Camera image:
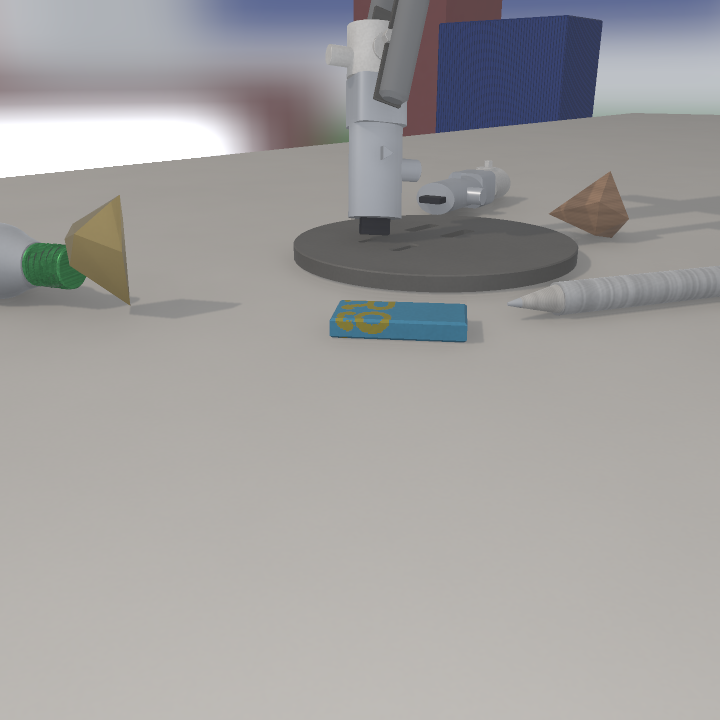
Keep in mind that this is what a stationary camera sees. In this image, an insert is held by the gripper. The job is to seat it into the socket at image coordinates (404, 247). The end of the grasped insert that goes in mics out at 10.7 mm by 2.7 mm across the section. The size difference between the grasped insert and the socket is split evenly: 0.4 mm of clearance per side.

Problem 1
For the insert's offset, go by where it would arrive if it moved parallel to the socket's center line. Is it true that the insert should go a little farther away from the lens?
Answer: No

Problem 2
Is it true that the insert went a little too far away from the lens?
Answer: Yes

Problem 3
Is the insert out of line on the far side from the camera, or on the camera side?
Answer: On the far side from the camera, 9.8 mm.

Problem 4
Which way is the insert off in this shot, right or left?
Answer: It's off to the left.

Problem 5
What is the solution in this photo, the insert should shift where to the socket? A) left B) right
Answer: B

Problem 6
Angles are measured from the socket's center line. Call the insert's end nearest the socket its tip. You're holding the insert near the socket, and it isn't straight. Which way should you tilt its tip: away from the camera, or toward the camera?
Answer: away

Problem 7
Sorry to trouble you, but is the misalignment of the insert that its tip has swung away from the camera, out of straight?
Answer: No

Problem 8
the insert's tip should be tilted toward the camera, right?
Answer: no
